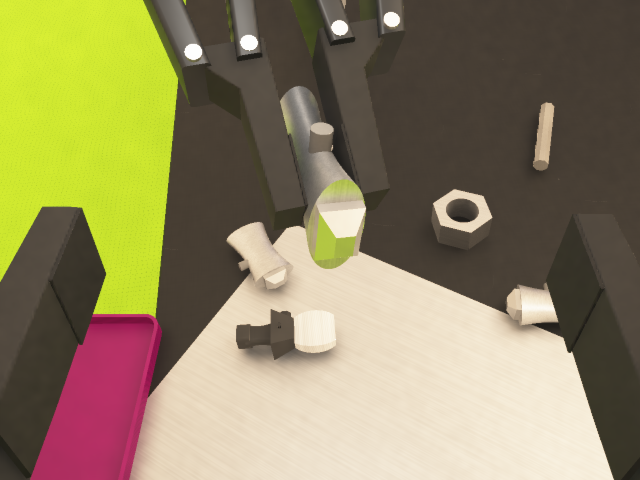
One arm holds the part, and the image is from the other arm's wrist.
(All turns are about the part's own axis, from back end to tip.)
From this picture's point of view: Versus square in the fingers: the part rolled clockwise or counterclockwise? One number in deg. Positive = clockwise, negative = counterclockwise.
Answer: 8
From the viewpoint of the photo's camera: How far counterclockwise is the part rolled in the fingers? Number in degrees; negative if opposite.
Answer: -8
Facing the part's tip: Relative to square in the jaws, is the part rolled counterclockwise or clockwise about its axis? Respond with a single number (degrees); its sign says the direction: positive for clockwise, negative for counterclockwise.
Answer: 8
